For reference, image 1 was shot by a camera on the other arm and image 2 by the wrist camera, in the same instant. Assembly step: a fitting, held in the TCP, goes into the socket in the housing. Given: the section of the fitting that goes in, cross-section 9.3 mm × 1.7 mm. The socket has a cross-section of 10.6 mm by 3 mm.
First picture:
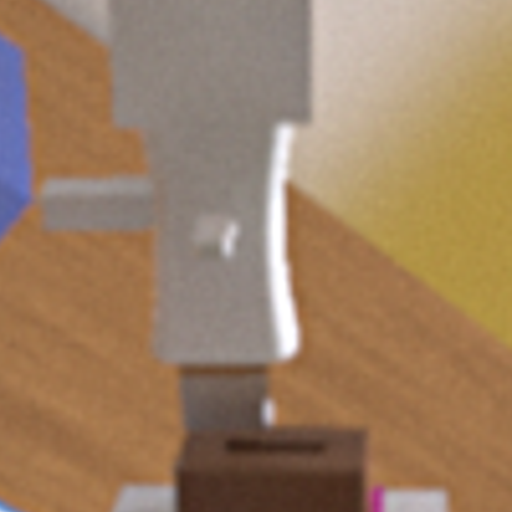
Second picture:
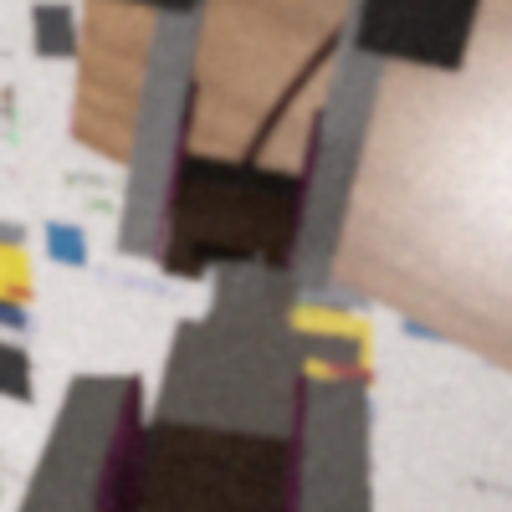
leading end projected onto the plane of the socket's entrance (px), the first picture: [227, 441]
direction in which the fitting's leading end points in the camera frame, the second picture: [-0.04, -0.38, 0.92]
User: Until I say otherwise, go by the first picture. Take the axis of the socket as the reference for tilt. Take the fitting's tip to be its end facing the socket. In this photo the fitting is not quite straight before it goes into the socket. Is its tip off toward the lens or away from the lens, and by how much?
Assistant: Away from the lens, 10.2°
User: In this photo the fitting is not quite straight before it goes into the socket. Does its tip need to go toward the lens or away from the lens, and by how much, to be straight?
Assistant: Toward the lens, 10.2°
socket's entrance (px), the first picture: [274, 446]
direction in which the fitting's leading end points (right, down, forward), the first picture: [-0.05, 0.84, 0.54]
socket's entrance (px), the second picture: [224, 255]
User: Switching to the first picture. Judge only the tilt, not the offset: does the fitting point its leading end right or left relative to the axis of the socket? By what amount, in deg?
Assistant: 0.4° right
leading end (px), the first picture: [226, 426]
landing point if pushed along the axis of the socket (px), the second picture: [254, 267]
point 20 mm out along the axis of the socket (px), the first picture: [271, 262]
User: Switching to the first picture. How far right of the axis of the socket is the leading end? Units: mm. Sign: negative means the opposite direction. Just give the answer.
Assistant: -5.0
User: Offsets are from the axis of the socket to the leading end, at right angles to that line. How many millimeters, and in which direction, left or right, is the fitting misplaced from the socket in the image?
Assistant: 5.0 mm, left
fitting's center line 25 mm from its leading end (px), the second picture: [243, 331]
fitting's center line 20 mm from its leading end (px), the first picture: [219, 254]
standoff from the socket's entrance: 1.7 mm
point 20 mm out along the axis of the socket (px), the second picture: [211, 320]
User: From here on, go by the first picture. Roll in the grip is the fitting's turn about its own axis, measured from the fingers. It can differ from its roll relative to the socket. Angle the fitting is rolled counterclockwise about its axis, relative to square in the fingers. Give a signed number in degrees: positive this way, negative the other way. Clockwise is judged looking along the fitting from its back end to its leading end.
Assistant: -8.2
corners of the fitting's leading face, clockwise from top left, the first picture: [185, 422], [268, 422], [268, 430], [184, 431]
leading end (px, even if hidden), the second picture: [253, 272]
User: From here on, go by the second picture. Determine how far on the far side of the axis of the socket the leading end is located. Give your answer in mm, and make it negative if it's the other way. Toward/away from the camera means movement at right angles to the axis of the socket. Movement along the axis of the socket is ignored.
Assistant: +1.2
